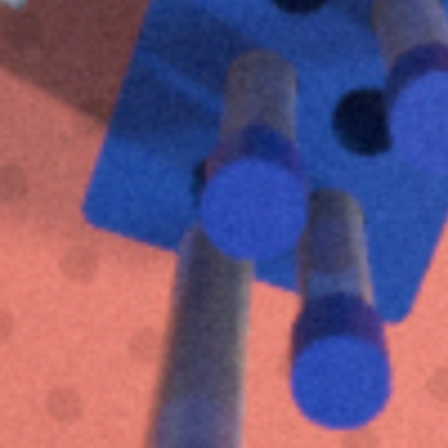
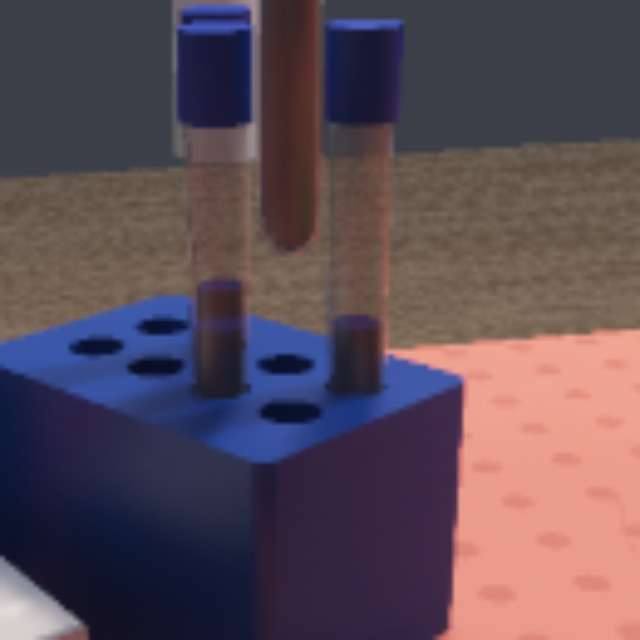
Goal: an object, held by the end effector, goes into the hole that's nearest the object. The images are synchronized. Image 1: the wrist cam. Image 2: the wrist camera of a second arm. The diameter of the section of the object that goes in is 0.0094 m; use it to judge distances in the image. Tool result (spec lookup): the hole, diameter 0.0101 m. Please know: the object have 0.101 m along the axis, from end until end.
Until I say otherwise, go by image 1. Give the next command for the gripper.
It's lined up and straight, so slide it straight in.
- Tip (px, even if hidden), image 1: (217, 243)
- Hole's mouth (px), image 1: (224, 187)
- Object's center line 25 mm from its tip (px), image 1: (208, 315)
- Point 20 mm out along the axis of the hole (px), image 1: (219, 233)
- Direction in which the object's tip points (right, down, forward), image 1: [0.00, -0.31, 0.95]
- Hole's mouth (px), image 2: (290, 411)
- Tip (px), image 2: (289, 255)
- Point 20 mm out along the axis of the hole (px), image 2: (290, 286)
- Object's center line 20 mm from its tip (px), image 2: (289, 117)
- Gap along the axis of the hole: 24.8 mm
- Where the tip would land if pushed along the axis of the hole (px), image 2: (288, 411)
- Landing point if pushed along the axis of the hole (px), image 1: (224, 185)
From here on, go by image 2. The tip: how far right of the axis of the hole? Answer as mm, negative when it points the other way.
-0.3
